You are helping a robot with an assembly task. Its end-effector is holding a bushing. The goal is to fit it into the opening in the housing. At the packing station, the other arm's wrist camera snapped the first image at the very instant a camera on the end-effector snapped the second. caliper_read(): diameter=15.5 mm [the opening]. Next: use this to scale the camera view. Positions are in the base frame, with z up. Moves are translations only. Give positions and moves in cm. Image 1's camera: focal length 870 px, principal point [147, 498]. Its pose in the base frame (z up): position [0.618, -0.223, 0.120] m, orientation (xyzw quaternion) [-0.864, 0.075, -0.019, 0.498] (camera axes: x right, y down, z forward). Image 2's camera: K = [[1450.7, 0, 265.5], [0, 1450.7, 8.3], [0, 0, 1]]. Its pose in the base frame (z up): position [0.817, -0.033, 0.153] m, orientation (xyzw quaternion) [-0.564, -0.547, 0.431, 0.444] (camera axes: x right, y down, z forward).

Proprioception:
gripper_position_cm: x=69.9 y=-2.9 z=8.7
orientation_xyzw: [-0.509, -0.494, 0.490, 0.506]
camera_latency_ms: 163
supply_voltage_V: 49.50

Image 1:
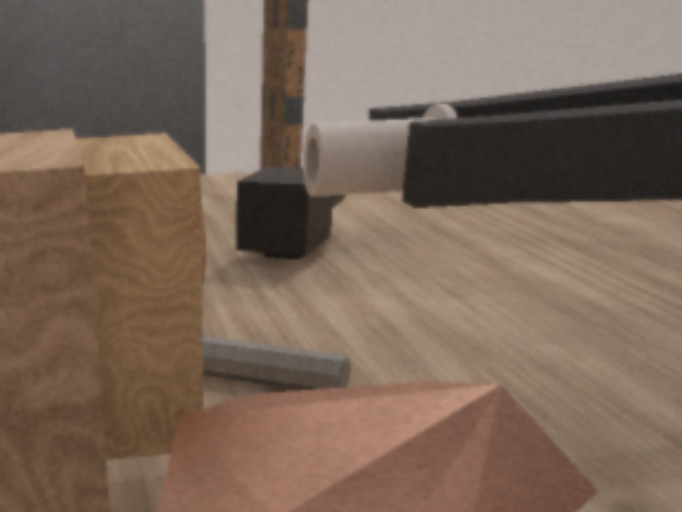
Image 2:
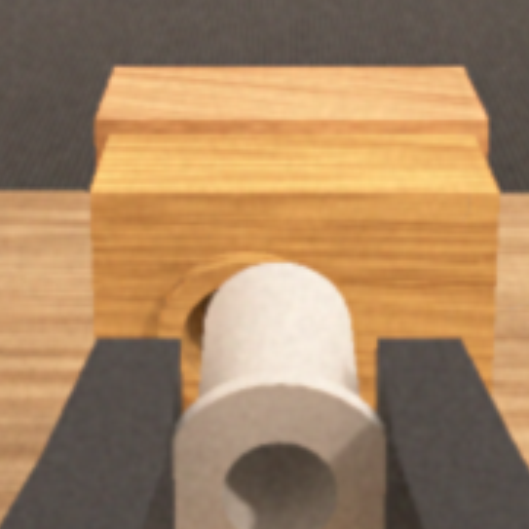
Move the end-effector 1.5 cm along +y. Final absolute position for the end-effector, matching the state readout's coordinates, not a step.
x=69.9 y=-1.4 z=8.7

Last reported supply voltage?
49.50 V
